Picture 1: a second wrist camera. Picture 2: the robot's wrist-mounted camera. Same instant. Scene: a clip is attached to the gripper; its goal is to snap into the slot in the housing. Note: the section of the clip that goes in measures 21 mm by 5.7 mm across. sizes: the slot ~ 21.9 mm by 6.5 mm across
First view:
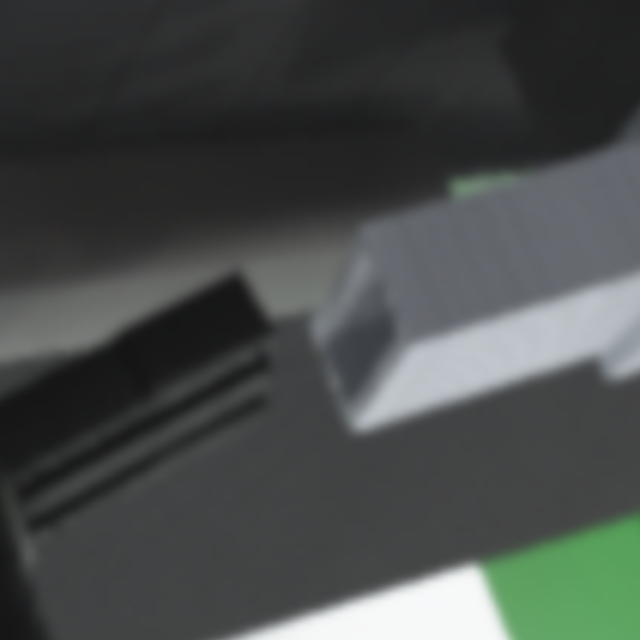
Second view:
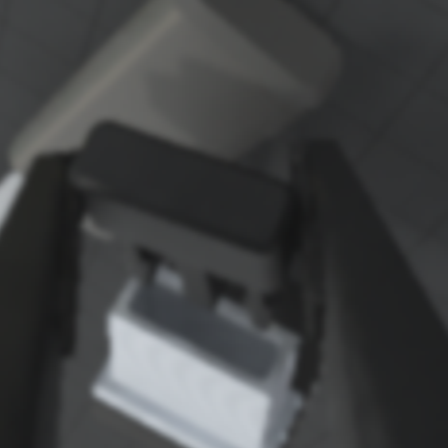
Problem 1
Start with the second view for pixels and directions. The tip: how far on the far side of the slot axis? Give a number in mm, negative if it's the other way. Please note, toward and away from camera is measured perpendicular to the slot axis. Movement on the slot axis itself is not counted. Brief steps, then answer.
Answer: The second view: tip at (209,287), slot at (204,325)
The first view: tip at (254,344), slot at (356,335)
Let g be the gap along the axis, d the offset away from the second view's camera, and s the offset to the right in the second view
s ≈ 0.2 mm
In the second view it looks 4.8 mm out along the axis: 0.41 g + 0.91 d = 4.8
In the first view it looks 7.5 mm out along the axis: 0.97 g + 0.15 d - 0.21 s = 7.5
Solving: g = 7.5 mm, d = 1.9 mm
Final answer: +1.9
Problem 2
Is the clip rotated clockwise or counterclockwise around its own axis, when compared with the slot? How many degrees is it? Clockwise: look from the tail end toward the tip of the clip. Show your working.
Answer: Across its tip, its midline runs from (145,263) to (275,312)
Matched to the slot, that would run from (148,257) to (272,318)
So it's rolled about 5° counterclockwise
Final answer: counterclockwise, 5 deg
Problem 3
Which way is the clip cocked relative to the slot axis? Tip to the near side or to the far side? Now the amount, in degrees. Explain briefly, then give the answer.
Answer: Tip at (209,287)
30 mm back along its center line: (186,202)
If it were straight, that would be at (220,168)
The difference has a component of 34.6 px to the near side
At about 7.77 px/mm, that's 34.6 / 7.77 = 4.5 mm
Its tail end leans asin(4.5 / 30) = 9° that way, so its tip points to the far side
Final answer: far side, 9 deg
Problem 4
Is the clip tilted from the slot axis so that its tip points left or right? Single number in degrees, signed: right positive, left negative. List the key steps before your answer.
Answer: Tip at (209,287)
30 mm back along its center line: (186,202)
If it were straight, that would be at (220,168)
The difference has a component of 29.9 px left
At about 8.76 px/mm, that's 29.9 / 8.76 = 3.4 mm
Its tail end leans asin(3.4 / 30) = 7° that way, so its tip points right
Final answer: +7
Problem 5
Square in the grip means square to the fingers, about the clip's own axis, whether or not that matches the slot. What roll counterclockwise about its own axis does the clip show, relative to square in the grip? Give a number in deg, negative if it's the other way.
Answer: -25
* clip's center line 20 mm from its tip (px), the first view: (22,470)
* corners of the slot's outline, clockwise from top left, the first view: (365,249), (400,334), (348,412), (319,337)
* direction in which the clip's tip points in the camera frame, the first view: [0.88, -0.44, 0.18]
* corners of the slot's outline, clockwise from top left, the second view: (147,270), (286,341), (265,384), (123,309)
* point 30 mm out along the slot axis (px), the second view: (214,215)
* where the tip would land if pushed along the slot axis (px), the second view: (207,312)
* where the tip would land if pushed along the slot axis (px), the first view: (346,315)
